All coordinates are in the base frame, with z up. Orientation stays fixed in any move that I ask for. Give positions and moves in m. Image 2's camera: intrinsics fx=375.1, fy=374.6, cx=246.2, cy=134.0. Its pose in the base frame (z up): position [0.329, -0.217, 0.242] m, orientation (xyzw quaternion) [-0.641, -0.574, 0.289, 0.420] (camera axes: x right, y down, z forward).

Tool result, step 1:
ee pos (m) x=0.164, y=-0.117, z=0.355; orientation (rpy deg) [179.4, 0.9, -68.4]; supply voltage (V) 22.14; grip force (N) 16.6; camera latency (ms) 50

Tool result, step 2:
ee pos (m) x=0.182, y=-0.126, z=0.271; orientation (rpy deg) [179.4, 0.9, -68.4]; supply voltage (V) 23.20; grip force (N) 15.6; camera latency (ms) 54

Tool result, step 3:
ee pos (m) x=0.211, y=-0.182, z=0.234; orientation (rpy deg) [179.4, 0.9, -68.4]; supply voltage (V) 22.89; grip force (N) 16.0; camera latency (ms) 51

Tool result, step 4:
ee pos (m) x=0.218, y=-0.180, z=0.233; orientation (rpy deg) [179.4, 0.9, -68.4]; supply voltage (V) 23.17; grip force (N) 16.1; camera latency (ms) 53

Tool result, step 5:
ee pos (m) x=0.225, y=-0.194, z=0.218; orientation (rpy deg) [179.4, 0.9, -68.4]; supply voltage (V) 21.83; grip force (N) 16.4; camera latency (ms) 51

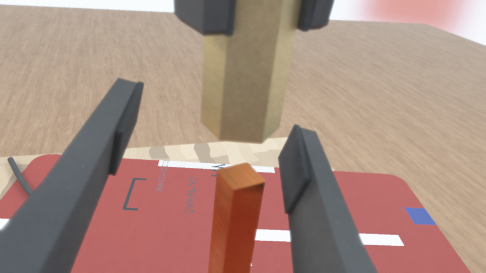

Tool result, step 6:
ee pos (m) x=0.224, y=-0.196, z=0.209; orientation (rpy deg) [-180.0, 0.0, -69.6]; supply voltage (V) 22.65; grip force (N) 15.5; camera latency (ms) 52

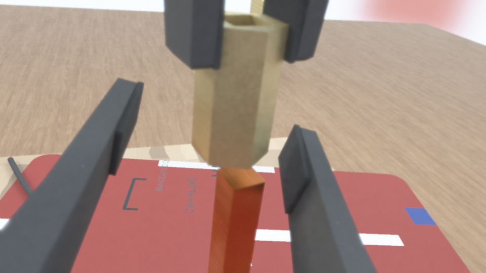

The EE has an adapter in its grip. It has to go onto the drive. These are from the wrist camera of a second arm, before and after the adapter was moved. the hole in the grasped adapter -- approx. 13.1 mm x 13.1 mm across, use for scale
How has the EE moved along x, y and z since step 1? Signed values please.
x=0.060, y=-0.079, z=-0.146
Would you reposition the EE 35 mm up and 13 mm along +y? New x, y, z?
x=0.224, y=-0.183, z=0.244
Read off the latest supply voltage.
22.65 V
